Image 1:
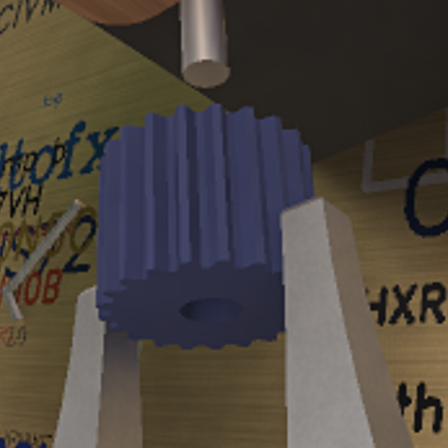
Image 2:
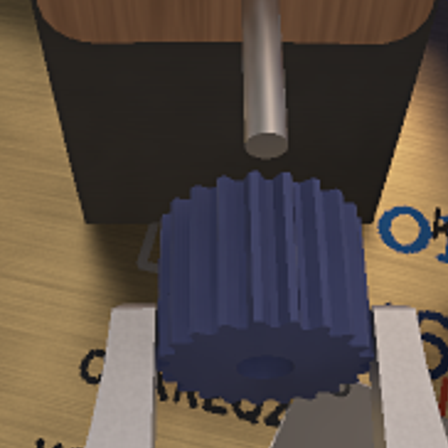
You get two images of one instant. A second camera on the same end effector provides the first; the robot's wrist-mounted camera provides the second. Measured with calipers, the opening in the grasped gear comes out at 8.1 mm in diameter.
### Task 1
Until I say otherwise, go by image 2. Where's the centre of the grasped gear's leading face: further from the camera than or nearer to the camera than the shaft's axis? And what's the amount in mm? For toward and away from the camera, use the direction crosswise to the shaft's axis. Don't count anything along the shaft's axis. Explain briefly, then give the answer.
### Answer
Image 2: leading end at x=260, y=229, shaft at x=266, y=145
Image 1: leading end at x=205, y=165, shaft at x=206, y=74
Let g be the gap along the axis, d the offset away from image 2's camera, and s the offset to the right in image 2
s ≈ -1.4 mm
In image 2 it looks 12.4 mm out along the axis: 0.8 g + 0.6 d = 12.4
In image 1 it looks -0.8 mm across the axis (right is positive): 0.67 d + 0.74 s = -0.8
Solving: g = 15.2 mm, d = 0.4 mm
Answer: 0.4 mm further
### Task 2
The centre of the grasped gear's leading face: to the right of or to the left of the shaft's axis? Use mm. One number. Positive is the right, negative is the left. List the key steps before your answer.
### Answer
Leading end at x=260, y=229, shaft at x=266, y=145
Gap along the axis ≈ 15.2 mm
Pushed straight on, it lands at x=257, y=147
Its miss has a component of 8.8 px to the left
Scale that way ≈ 6.37 px/mm
Offset = 8.8 / 6.37 = 1.4 mm
Answer: -1.4
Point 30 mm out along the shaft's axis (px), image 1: x=216, y=256
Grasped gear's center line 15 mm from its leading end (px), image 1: x=209, y=261
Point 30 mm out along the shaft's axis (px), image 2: x=273, y=319
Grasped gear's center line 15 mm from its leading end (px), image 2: x=263, y=321
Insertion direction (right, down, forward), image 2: [0.00, -0.91, 0.41]
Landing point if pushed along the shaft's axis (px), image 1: x=200, y=78
